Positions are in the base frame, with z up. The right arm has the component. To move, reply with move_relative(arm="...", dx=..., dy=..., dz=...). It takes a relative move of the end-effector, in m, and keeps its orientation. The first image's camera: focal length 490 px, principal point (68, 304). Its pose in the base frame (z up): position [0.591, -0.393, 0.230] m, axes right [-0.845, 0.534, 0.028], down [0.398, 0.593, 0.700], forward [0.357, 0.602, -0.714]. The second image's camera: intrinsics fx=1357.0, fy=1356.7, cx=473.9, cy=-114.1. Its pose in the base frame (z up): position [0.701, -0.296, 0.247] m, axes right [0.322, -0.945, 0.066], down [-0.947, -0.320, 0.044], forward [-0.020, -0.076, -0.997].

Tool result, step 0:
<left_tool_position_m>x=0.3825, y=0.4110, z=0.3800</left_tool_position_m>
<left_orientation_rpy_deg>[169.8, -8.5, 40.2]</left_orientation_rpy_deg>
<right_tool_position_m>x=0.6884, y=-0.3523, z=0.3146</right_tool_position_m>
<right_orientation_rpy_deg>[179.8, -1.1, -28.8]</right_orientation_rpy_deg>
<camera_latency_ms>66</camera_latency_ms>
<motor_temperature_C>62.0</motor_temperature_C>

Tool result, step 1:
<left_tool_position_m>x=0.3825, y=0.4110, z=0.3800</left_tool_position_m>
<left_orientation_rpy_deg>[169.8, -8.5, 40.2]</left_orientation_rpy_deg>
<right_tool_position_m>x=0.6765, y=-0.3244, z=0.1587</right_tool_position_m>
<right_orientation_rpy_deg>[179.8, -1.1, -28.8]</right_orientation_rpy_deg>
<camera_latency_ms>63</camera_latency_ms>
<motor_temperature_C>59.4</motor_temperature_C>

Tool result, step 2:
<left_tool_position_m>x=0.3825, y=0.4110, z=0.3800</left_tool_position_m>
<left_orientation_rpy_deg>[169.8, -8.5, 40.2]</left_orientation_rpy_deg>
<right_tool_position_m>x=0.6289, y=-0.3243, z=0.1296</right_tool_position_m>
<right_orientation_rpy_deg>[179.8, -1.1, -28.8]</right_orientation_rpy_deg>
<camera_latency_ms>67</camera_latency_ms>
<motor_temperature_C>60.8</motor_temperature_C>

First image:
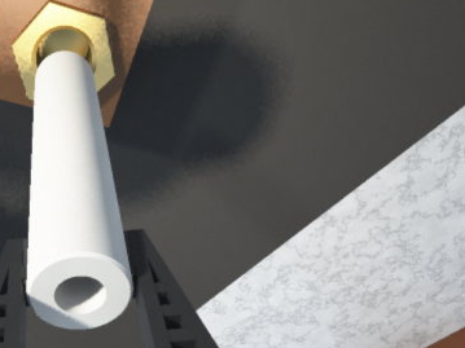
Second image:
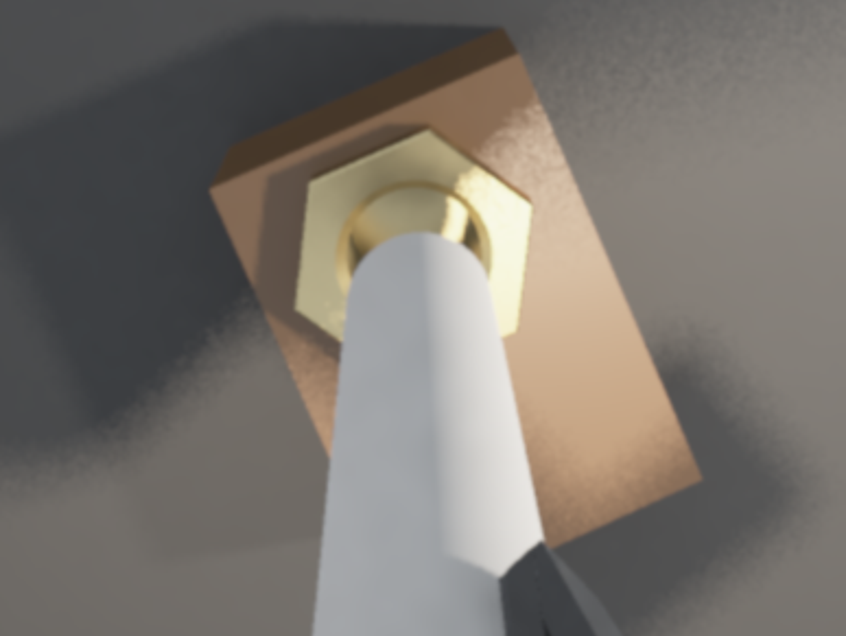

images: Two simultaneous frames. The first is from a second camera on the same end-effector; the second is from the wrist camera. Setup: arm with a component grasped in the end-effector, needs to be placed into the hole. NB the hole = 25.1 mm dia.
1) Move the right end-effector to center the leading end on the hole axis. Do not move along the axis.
move_relative(arm="right", dx=-0.0003, dy=0.0002, dz=0.0000)
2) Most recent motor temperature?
60.8 C
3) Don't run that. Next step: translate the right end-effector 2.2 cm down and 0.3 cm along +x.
move_relative(arm="right", dx=0.0030, dy=0.0000, dz=-0.0220)
